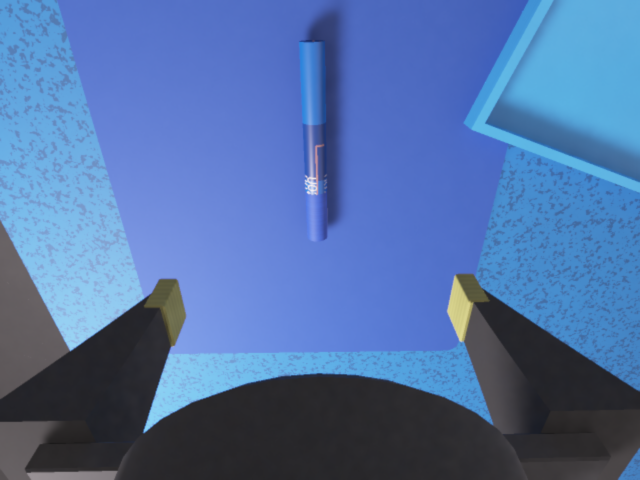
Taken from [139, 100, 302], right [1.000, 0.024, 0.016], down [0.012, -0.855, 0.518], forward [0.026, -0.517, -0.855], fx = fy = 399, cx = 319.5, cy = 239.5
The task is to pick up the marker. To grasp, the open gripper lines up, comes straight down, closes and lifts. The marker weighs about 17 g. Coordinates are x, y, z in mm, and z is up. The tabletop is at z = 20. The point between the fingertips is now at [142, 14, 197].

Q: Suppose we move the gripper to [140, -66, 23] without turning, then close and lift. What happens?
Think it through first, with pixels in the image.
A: Open fingertips: [254, 237] and [365, 235]
Their height above the table: 3 mm
Way in: clear.
The fingers overlap it by 13 mm from their tips.
Width at the pads: 16 mm
Once gripped, the pads press on it head-on.
Weight: about 17 g
Center of mass: [315, 151], 69 mm horizontally from the middle of where it's gripped
The pads can hold that.
Answer: It's held firmly, and lifts cleanly.
